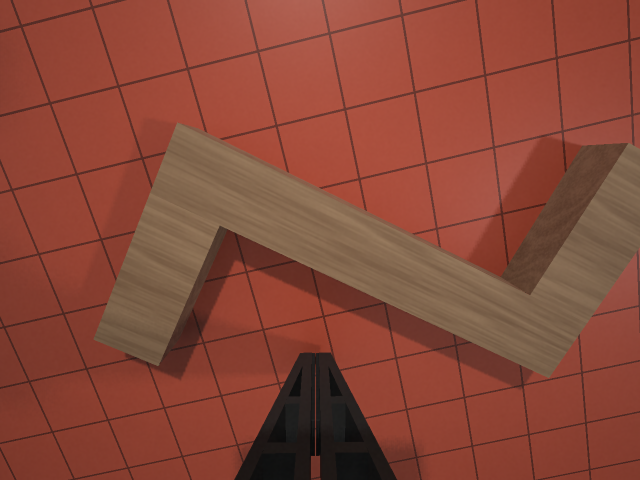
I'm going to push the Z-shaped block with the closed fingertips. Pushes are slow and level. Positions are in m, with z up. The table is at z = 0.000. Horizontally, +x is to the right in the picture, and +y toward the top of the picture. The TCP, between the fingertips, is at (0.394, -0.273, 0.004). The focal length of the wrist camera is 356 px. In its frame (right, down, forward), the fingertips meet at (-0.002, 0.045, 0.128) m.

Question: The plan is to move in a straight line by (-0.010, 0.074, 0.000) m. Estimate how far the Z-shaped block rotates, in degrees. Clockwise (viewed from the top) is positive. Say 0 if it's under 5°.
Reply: 21
